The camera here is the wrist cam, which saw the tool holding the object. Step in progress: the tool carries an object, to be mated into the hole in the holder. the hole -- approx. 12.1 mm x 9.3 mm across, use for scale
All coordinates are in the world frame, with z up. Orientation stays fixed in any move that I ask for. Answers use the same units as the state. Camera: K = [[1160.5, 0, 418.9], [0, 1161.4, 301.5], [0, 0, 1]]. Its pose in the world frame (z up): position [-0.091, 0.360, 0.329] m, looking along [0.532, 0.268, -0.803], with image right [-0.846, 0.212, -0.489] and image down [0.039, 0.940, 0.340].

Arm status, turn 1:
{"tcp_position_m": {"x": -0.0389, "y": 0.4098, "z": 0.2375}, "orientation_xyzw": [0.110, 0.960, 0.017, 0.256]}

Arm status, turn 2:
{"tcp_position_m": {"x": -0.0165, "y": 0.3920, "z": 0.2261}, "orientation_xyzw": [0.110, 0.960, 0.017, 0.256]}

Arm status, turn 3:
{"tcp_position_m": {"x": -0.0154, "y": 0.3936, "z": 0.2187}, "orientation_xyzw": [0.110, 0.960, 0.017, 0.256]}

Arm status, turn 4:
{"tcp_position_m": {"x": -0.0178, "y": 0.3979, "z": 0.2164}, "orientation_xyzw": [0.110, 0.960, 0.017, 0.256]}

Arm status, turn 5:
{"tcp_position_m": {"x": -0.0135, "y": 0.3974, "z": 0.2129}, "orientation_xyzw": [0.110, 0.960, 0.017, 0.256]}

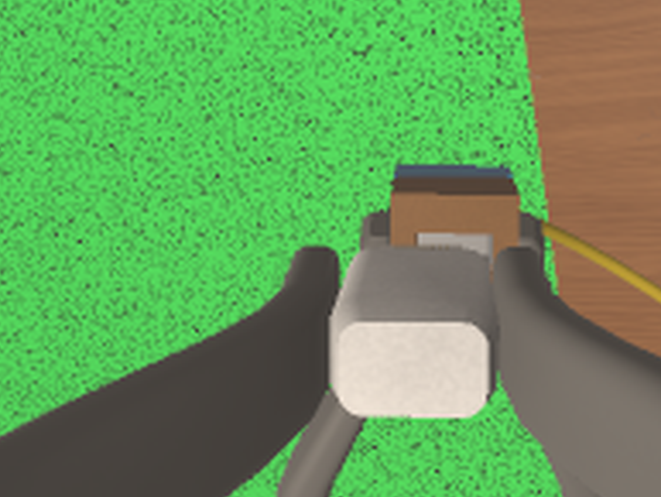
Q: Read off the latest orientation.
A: [0.110, 0.960, 0.017, 0.256]

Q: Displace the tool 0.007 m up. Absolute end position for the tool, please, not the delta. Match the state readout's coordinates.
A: {"x": -0.0135, "y": 0.3974, "z": 0.2199}

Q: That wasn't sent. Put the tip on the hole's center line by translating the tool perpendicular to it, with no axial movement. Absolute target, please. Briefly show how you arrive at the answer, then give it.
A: Now at {"x": -0.0135, "y": 0.3974, "z": 0.2129}
Move by {"x": -0.0038, "y": 0.0031, "z": -0.0022}
x: -0.0135 - 0.0038 = -0.0173
y: 0.3974 + 0.0031 = 0.4005
z: 0.2129 - 0.0022 = 0.2107
Final answer: {"x": -0.0173, "y": 0.4005, "z": 0.2107}

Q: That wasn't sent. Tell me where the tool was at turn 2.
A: {"x": -0.0165, "y": 0.3920, "z": 0.2261}
